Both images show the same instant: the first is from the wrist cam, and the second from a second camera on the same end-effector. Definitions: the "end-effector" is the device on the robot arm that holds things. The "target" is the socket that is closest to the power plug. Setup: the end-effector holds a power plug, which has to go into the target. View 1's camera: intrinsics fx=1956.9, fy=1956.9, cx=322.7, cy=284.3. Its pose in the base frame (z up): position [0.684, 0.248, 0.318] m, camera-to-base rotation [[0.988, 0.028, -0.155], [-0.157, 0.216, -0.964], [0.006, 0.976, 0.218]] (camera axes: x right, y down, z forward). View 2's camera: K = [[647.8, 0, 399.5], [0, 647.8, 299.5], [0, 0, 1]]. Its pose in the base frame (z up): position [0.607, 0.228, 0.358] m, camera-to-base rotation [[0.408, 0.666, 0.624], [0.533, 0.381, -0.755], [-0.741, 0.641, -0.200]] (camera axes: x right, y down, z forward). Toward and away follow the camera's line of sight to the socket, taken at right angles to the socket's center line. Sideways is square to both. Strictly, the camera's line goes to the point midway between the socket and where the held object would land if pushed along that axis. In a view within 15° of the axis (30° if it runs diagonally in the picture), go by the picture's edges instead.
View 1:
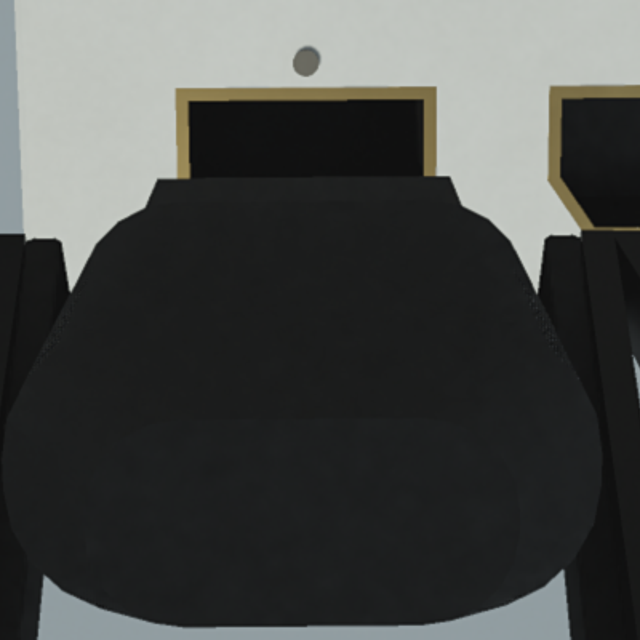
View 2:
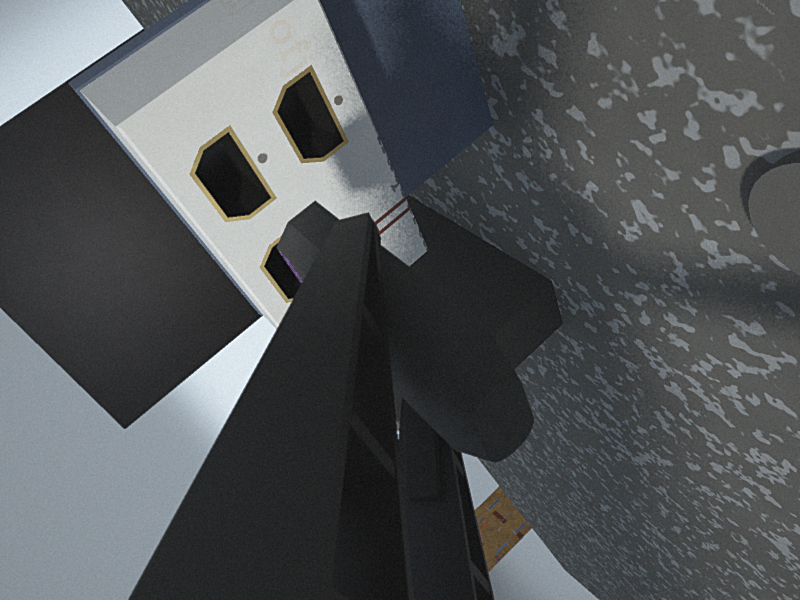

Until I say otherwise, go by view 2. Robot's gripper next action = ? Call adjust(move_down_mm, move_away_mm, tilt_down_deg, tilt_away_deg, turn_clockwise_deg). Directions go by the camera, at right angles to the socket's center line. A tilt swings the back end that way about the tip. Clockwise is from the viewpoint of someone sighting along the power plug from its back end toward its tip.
adjust(-0.1, 0.0, -1, 0, 0)
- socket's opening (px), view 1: (306, 165)
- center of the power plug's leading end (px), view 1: (304, 254)
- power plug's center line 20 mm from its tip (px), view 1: (303, 338)
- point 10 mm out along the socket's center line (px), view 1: (305, 187)
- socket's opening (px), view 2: (231, 181)
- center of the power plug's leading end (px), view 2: (314, 253)
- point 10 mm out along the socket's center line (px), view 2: (253, 200)
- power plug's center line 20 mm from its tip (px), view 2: (380, 312)
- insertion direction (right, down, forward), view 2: [-0.59, -0.48, 0.65]
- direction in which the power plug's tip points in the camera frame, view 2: [-0.59, -0.49, 0.64]
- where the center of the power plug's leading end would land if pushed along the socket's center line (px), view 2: (231, 181)
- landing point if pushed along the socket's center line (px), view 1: (307, 166)
